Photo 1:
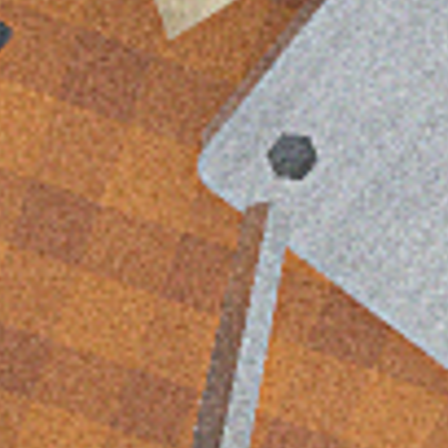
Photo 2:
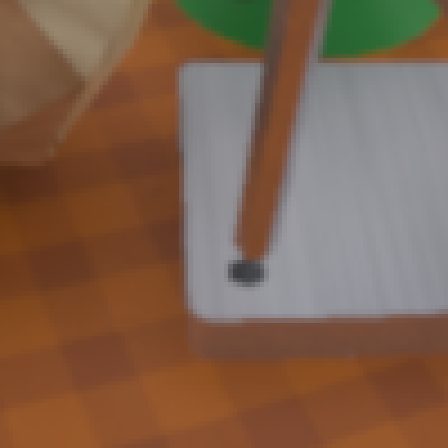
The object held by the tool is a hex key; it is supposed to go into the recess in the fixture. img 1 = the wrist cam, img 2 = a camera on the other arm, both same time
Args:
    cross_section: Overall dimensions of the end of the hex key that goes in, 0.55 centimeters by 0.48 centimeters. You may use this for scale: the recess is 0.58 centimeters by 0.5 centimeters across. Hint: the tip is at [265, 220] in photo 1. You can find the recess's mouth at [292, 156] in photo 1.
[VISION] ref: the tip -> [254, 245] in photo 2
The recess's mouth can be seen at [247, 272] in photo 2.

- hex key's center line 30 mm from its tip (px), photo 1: [230, 393]
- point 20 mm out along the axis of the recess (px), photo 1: [294, 221]
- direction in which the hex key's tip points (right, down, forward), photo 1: [0.14, -0.60, 0.79]
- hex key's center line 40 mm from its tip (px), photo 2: [297, 26]
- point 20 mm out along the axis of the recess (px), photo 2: [255, 160]
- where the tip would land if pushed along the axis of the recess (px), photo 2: [250, 297]
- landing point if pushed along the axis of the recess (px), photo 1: [266, 189]
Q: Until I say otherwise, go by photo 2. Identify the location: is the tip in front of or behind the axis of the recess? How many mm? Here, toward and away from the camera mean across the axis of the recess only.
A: in front, 4.6 mm
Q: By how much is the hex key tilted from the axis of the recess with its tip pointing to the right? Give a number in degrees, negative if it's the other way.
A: -3
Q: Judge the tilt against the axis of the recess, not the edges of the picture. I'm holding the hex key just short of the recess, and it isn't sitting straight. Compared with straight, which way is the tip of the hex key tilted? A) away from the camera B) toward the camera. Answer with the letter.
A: A
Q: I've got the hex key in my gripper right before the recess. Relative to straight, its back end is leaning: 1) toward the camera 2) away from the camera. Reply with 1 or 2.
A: 1
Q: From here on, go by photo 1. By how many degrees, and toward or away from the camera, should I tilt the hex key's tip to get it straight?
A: 10 degrees, away from the camera.
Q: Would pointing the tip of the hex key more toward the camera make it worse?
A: Yes
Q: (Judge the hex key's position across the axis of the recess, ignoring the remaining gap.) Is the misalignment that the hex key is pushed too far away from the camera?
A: Yes
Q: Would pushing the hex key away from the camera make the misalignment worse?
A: Yes
